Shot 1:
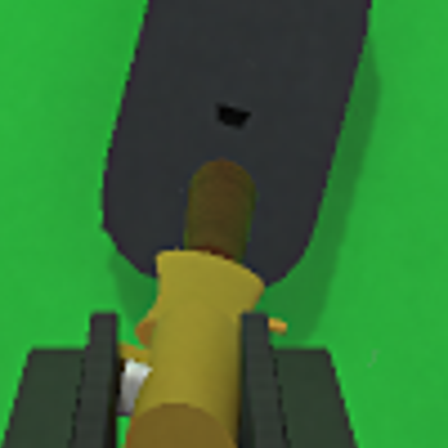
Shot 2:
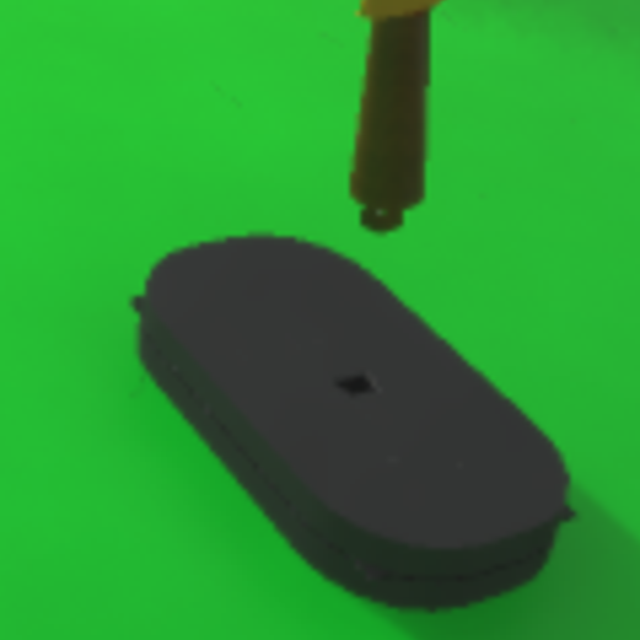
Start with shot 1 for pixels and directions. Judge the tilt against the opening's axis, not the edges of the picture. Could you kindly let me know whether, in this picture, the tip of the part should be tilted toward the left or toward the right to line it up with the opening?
The tip should be tilted toward the left.
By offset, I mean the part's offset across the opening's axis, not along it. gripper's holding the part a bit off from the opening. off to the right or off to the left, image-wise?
to the left
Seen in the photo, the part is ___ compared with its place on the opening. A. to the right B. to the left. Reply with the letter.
B
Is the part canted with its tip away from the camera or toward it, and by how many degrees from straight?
Tip away from the camera, 5°
